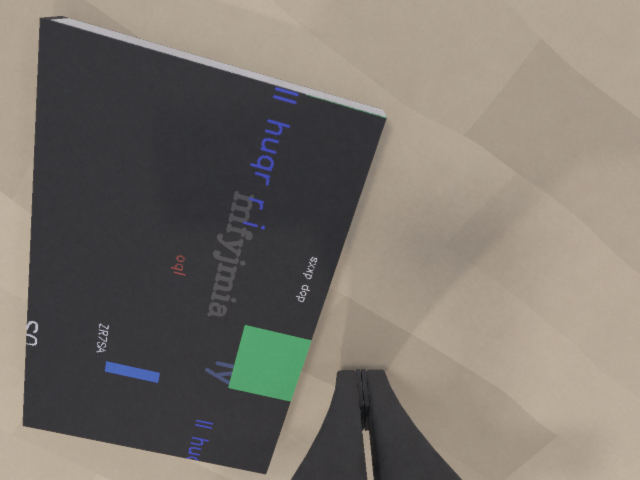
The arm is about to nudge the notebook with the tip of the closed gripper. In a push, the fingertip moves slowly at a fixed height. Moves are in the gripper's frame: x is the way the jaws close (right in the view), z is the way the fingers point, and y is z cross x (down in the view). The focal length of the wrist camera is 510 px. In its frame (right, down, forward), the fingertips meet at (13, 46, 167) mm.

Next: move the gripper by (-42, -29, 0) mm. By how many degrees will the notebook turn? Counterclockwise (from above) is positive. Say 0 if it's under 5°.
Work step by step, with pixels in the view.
The push goes from (360, 381) to (221, 308).
In the view, it goes mostly left.
The center of mass is at (182, 285).
The push's line passes through the center of mass.
Pushing left, through the center of mass, slides it with almost no turn.
Answer: 0
